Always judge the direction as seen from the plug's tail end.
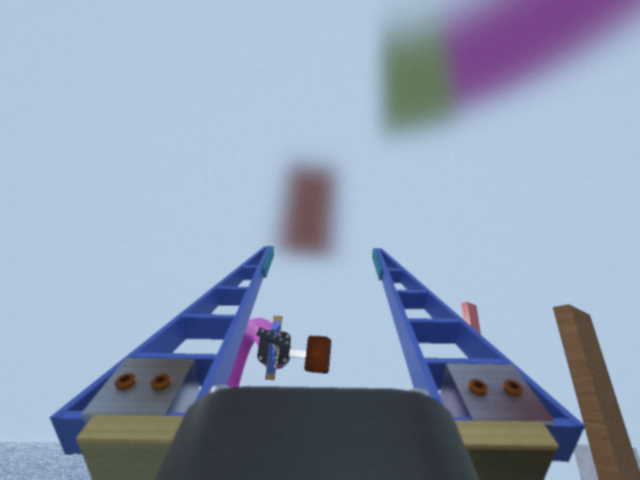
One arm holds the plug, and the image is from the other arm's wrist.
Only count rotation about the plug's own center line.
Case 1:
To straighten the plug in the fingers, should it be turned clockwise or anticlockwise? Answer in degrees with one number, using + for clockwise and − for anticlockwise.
19
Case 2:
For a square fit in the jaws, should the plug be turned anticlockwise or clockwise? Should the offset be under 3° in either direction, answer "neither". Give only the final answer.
Clockwise
